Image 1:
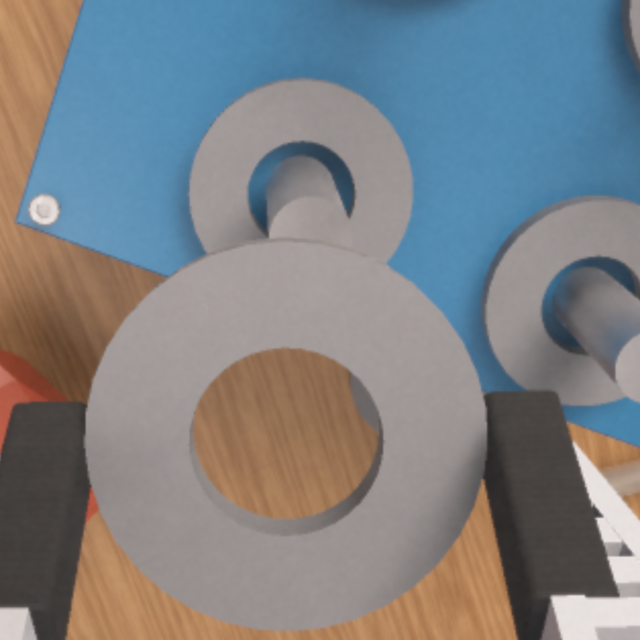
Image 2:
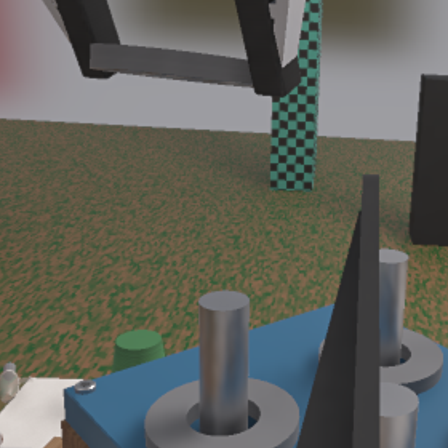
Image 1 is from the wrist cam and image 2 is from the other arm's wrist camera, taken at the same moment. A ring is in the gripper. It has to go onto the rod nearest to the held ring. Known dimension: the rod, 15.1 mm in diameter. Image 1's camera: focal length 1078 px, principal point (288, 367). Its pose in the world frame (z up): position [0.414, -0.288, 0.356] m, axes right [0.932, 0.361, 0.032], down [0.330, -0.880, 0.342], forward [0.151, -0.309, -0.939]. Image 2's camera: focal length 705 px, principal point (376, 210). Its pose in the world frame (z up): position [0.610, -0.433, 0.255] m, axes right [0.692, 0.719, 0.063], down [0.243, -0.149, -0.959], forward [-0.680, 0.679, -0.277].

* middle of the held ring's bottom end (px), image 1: (286, 430)
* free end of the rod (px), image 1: (310, 238)
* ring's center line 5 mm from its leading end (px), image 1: (286, 441)
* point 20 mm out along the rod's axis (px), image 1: (317, 266)
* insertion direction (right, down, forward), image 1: [-0.03, -0.34, 0.94]
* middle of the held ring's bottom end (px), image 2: (185, 79)
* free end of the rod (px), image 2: (224, 300)
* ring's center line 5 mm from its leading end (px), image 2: (186, 60)
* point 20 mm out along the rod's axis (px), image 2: (224, 237)
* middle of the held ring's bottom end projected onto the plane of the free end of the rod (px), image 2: (188, 305)
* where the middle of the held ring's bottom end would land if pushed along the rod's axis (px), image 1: (275, 286)
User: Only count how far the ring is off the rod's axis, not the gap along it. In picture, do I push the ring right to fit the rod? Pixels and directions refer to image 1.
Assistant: Yes
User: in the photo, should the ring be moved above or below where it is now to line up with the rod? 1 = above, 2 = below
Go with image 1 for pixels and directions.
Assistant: 1
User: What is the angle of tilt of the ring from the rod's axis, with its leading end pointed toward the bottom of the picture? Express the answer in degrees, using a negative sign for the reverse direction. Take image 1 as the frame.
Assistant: 8.6
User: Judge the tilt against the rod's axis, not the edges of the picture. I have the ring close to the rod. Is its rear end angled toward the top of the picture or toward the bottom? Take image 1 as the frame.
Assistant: Top
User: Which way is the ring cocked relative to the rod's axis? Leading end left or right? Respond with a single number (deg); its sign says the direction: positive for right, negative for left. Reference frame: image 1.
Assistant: 1.3
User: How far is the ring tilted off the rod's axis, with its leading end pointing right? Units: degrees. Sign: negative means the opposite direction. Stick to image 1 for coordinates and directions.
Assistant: 1.3
